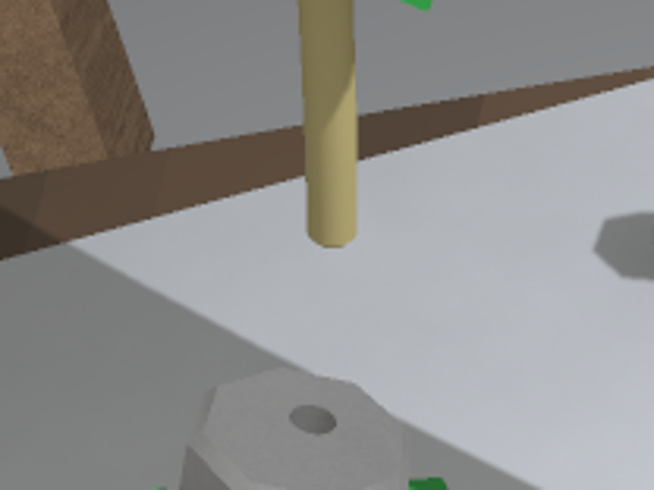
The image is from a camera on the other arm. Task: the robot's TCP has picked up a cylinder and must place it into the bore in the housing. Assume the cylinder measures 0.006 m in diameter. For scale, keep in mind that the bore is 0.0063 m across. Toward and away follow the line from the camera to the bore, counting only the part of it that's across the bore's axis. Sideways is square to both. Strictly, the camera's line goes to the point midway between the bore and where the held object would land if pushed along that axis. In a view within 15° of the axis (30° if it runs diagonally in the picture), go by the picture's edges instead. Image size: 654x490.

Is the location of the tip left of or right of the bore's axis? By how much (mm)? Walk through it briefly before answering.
Tip at [332, 238], bore at [313, 419]
Gap along the axis ≈ 27.7 mm
Pushed straight in, it lands at [294, 425]
Its miss has a component of 16.8 px left
Scale that way ≈ 7.59 px/mm
Offset = 16.8 / 7.59 = 2.2 mm
Answer: Left, 2.2 mm
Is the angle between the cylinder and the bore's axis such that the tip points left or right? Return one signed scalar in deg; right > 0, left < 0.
9
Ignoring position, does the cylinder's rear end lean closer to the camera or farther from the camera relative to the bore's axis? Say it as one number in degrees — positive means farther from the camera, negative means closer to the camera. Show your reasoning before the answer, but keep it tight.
If it were straight, the cylinder would be seen about 62° from end-on
It's seen about 55° from end-on
Its rear end leans 62 - 55 = 7° closer to the camera, so its tip points farther from the camera
Answer: -7
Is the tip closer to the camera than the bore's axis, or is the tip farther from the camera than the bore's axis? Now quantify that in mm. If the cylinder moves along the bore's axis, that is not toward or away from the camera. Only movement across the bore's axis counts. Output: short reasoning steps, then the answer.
Tip at [332, 238], bore at [313, 419]
Gap along the axis ≈ 27.7 mm
Pushed straight in, it lands at [294, 425]
Its miss has a component of 10.2 px closer to the camera
Scale that way ≈ 4.55 px/mm
Offset = 10.2 / 4.55 = 2.2 mm
Answer: Closer, 2.2 mm
